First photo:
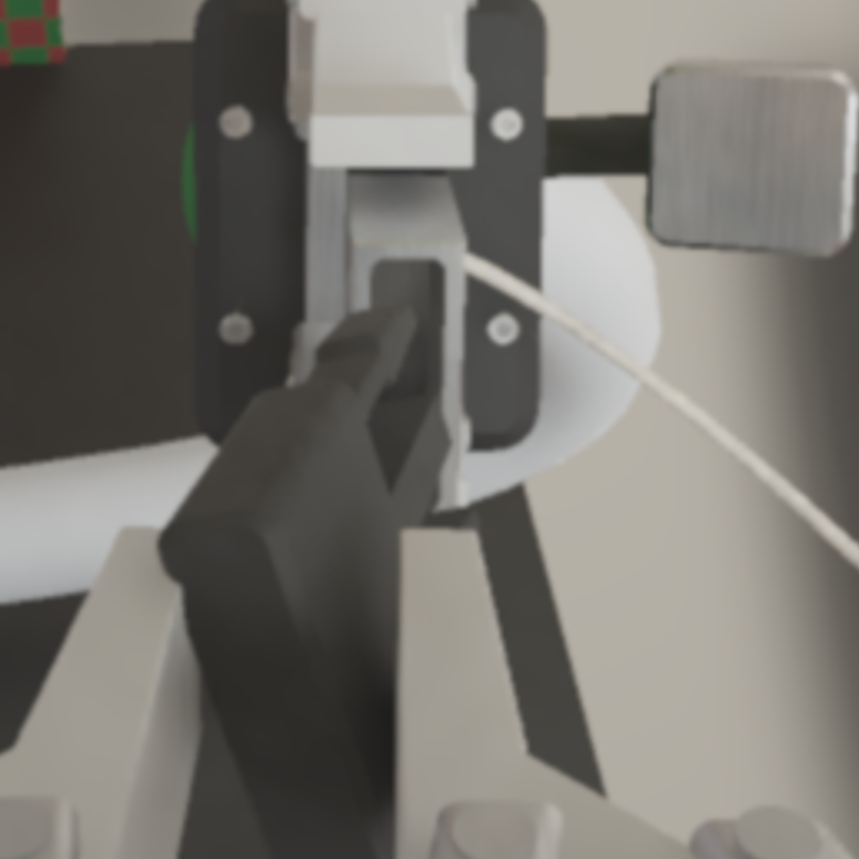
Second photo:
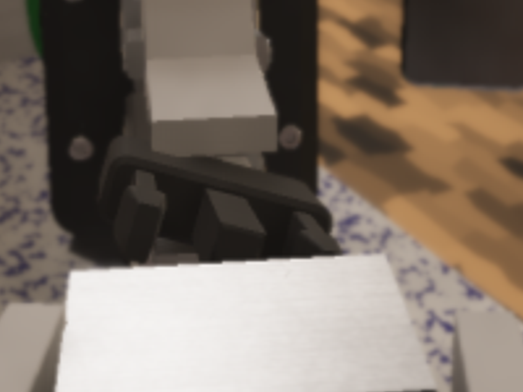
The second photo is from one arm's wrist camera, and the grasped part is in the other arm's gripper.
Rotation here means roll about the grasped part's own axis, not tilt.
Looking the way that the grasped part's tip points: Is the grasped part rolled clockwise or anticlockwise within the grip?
anticlockwise
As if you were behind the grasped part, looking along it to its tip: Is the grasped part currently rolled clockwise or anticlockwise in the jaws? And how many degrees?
anticlockwise, 18°
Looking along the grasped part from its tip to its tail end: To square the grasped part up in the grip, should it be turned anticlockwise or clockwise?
anticlockwise
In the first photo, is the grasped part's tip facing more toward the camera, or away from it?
away
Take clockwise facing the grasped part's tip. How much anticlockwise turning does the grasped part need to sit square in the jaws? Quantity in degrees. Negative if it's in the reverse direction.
18
